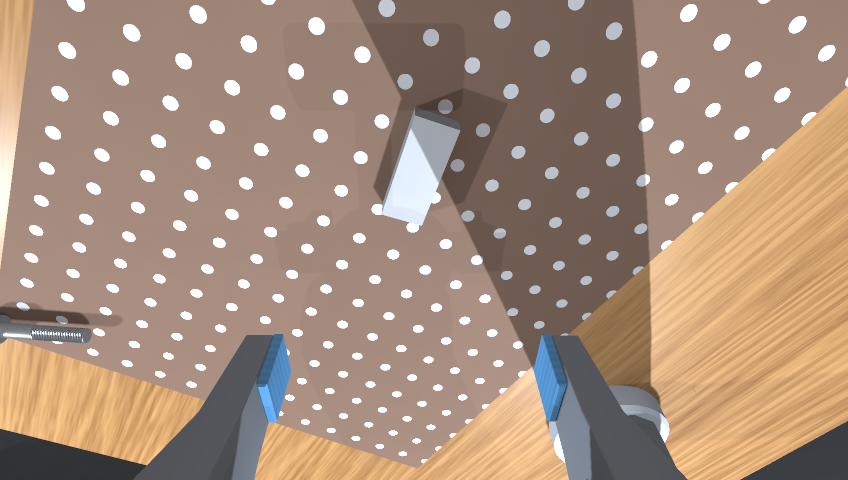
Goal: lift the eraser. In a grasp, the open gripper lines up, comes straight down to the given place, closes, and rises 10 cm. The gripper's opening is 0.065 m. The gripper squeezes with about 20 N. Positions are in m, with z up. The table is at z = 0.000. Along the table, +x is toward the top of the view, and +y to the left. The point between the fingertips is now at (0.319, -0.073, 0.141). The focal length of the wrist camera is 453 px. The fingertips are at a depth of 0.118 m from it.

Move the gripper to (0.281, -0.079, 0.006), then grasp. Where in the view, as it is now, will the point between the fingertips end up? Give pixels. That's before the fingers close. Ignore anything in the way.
(426, 210)

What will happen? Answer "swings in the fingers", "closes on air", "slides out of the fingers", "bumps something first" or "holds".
holds

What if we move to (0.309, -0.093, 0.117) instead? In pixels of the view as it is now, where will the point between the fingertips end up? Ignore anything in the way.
(479, 313)

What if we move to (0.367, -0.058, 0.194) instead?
(265, 422)

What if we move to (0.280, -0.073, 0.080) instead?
(415, 304)

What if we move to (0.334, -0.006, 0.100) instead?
(200, 220)

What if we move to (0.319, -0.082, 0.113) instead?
(442, 282)

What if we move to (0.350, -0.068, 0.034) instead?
(403, 102)

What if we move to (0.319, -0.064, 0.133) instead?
(380, 329)

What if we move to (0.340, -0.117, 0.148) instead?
(610, 308)
